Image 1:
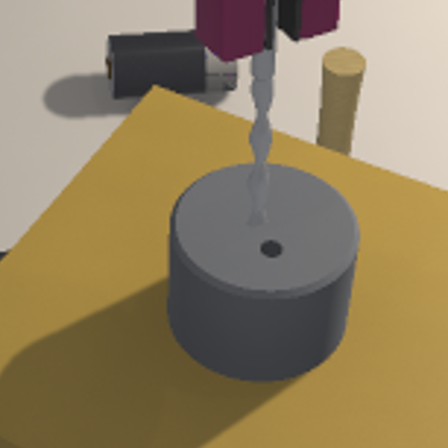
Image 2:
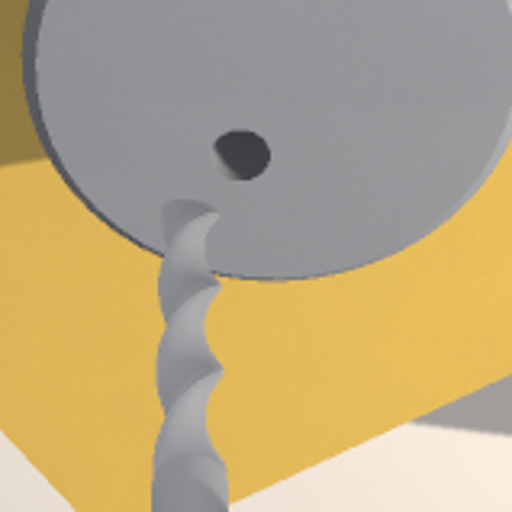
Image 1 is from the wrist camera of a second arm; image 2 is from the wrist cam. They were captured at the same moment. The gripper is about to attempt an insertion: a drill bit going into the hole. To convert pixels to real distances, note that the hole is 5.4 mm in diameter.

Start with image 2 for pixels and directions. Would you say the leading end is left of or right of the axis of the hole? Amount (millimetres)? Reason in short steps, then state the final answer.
Leading end at (189, 211), hole at (240, 155)
Gap along the axis ≈ 10.2 mm
Pushed straight in, it lands at (193, 149)
Its miss has a component of 46.9 px left
Scale that way ≈ 11.13 px/mm
Offset = 46.9 / 11.13 = 4.2 mm
=> Left, 4.2 mm
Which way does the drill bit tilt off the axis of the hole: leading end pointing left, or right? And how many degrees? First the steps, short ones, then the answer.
Leading end at (189, 211)
30 mm back along its center line: (189, 400)
If it were straight, that would be at (176, 438)
The difference has a component of 12.6 px right
At about 13.94 px/mm, that's 12.6 / 13.94 = 0.9 mm
Its back end leans asin(0.9 / 30) = 2° that way, so its leading end points left
=> Left, 2°
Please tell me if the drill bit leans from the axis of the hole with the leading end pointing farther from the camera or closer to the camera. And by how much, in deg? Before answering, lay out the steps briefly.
If it were straight, the drill bit would be seen about 33° from end-on
It's seen about 26° from end-on
Its back end leans 33 - 26 = 7° closer to the camera, so its leading end points farther from the camera
=> Farther, 7°
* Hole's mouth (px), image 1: (271, 248)
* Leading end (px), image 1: (257, 222)
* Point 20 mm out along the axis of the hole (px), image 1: (277, 187)
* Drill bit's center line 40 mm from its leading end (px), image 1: (262, 74)
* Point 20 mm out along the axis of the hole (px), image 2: (237, 284)
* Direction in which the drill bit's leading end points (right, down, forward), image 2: [0.00, -0.53, 0.85]
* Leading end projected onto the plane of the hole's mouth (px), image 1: (254, 253)
